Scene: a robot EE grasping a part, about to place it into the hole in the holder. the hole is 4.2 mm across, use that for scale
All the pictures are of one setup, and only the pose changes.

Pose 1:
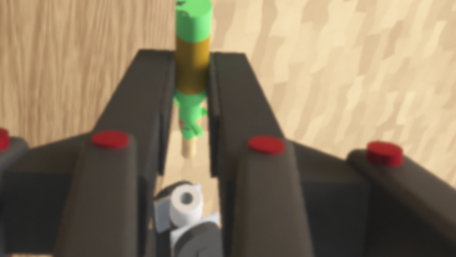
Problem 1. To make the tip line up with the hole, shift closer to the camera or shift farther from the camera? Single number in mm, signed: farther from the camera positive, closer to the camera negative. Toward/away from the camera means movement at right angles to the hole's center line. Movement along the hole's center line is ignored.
0.0
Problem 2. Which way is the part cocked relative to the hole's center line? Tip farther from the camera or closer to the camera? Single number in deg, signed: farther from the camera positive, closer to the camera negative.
0.0
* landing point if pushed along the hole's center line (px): [186, 198]

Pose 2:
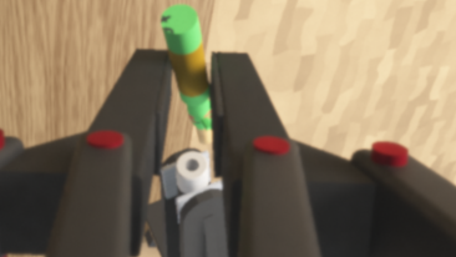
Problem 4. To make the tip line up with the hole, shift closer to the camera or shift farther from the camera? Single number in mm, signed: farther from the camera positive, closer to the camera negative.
1.0
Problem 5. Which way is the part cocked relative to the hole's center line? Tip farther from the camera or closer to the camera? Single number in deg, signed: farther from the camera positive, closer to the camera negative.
6.3
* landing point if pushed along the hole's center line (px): [205, 168]
